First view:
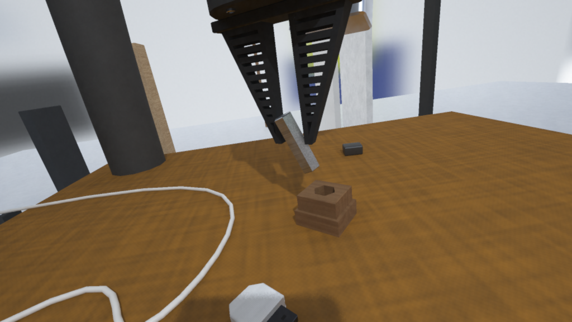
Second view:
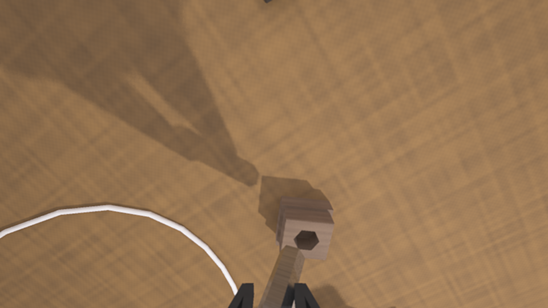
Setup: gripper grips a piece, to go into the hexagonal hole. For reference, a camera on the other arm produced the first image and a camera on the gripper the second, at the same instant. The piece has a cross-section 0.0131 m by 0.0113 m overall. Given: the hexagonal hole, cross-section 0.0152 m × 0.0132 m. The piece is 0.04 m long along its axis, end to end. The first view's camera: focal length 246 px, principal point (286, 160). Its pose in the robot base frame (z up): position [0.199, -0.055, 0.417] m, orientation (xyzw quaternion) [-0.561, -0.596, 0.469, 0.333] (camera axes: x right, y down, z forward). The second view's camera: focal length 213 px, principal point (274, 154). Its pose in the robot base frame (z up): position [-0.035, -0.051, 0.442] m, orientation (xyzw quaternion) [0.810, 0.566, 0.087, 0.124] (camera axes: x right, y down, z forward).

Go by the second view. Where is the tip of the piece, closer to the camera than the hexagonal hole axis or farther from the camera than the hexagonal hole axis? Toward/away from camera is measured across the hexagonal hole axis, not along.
Closer

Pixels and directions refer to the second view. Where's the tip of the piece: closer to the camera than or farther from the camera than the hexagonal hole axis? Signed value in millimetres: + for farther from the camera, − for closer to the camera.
-5

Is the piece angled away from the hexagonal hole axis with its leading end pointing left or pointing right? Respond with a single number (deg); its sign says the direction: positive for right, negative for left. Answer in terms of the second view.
+21

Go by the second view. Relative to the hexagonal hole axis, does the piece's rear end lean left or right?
Left

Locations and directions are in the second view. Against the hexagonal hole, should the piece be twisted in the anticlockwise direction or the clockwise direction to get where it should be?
clockwise

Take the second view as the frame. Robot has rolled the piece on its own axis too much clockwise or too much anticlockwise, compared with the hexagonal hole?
anticlockwise

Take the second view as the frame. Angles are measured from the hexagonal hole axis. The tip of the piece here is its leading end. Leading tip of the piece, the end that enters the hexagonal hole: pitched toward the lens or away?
Toward the lens
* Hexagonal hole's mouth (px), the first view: (324, 190)
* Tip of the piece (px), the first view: (311, 168)
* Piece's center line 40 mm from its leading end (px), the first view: (282, 116)
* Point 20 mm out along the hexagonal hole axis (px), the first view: (321, 162)
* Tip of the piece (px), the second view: (292, 253)
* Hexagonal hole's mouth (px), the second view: (306, 240)
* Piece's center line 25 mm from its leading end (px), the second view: (276, 303)
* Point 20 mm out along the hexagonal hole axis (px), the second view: (312, 268)
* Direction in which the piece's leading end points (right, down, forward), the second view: [0.34, -0.42, 0.84]
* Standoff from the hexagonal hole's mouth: 14 mm
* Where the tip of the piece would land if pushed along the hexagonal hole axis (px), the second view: (290, 235)
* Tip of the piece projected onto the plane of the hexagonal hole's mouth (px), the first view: (313, 186)
